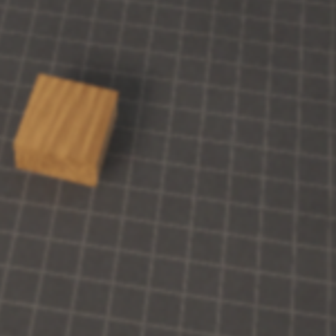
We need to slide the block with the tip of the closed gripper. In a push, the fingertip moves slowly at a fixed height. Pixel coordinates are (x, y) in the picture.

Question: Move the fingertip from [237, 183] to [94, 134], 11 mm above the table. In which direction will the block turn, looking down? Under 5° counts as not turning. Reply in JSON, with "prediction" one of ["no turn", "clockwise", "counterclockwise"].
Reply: {"prediction": "no turn"}
